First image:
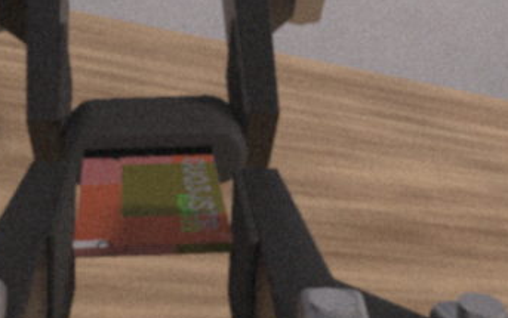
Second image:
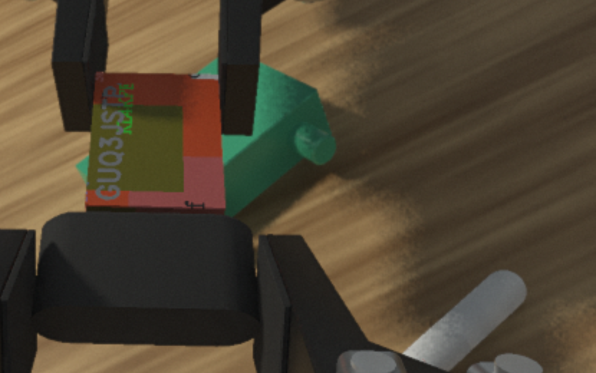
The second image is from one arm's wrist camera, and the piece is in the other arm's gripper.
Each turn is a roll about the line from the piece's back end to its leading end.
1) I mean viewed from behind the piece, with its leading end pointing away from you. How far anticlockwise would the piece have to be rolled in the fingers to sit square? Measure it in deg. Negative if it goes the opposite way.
-3

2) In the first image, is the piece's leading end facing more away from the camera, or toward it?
Away

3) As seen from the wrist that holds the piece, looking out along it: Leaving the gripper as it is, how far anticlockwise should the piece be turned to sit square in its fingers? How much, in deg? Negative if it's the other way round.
-3

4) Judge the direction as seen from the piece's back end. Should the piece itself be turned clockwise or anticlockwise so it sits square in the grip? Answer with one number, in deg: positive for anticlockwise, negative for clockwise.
-3
